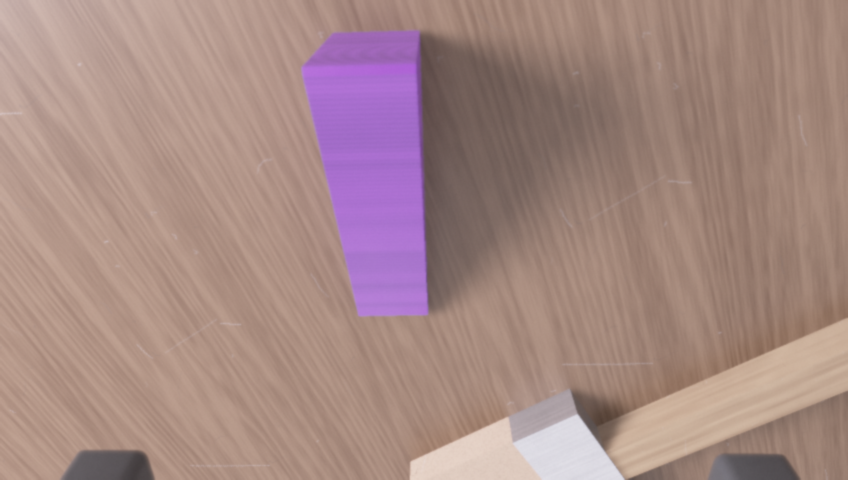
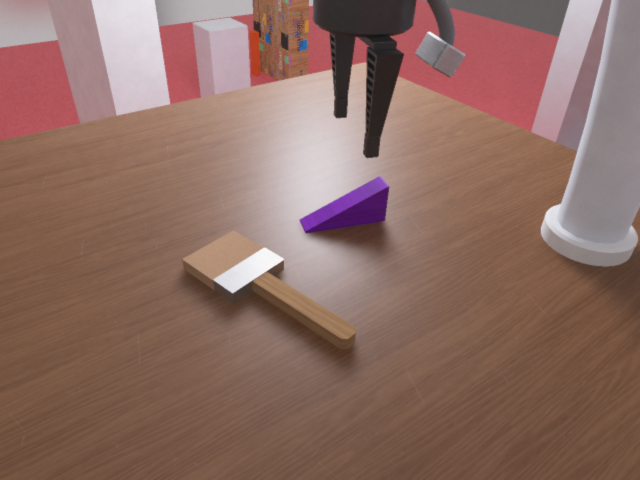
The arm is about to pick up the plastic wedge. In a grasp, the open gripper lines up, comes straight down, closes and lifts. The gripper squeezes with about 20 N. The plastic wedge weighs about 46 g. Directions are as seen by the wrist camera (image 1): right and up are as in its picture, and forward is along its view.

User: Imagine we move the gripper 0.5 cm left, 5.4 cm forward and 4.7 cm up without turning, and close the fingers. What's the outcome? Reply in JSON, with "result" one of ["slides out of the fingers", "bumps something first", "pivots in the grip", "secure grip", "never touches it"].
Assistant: {"result": "never touches it"}
